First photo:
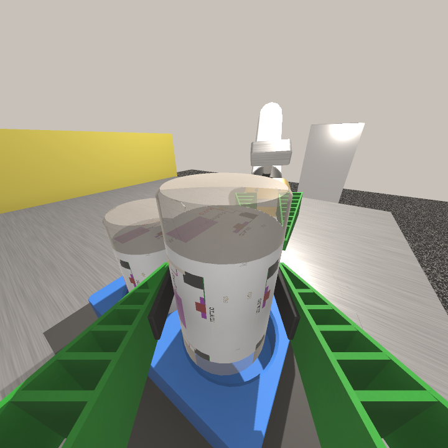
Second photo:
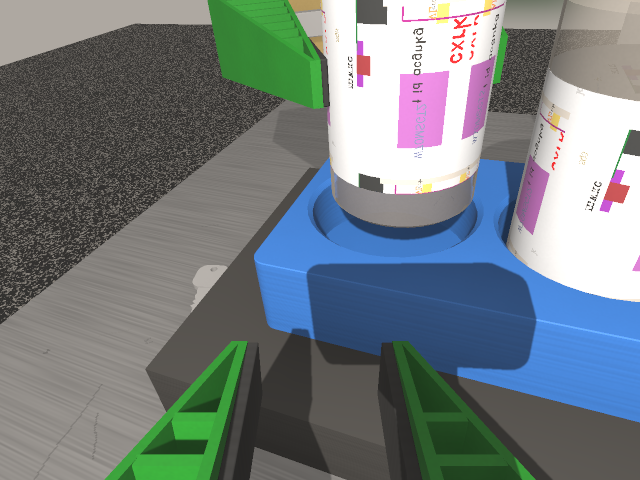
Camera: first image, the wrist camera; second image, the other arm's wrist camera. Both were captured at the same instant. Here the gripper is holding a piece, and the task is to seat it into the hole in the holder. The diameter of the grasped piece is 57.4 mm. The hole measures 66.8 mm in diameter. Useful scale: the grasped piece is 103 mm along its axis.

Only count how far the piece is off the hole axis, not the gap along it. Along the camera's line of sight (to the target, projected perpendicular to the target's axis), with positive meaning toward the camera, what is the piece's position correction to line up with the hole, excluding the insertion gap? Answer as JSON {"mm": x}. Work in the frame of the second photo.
{"mm": 4.9}
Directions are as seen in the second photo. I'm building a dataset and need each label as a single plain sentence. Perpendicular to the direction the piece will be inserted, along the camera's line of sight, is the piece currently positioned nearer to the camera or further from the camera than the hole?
It is positioned further from the camera.
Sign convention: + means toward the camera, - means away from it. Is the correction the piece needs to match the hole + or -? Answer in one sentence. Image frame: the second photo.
The correction is +.
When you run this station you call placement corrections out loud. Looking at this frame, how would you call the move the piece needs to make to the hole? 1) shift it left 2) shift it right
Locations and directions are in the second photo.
1
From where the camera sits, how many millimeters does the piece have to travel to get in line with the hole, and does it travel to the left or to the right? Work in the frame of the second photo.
3.0 mm, to the left
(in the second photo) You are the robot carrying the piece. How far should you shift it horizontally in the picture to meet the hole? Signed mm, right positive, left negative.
-3.0 mm
